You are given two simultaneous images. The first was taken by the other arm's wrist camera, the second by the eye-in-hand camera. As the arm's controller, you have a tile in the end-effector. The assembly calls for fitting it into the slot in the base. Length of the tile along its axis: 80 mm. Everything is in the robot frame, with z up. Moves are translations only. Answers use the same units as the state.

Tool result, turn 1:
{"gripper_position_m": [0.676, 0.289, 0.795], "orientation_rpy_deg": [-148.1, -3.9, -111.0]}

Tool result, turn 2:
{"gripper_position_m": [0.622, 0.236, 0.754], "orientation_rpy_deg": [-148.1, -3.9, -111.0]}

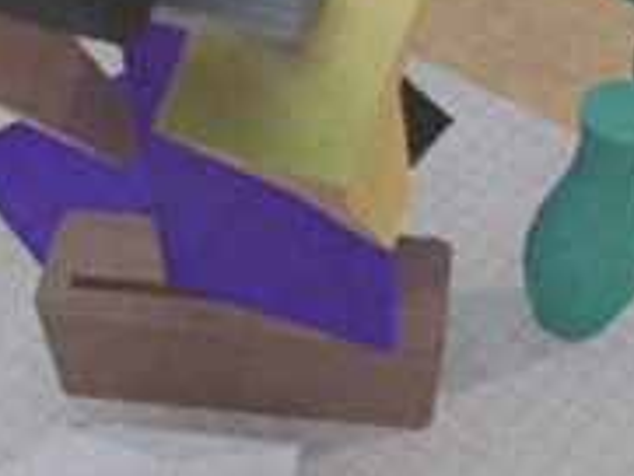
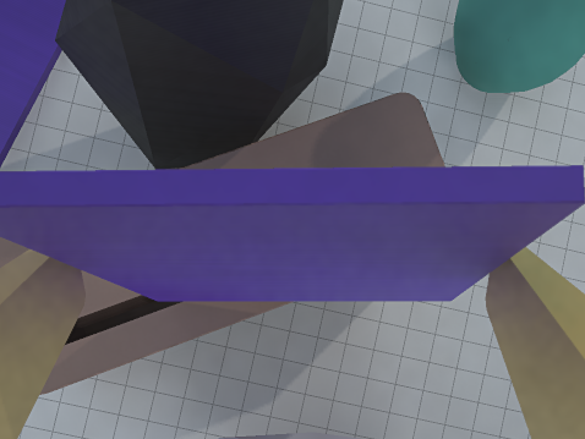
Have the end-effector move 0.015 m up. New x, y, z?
[0.622, 0.236, 0.769]
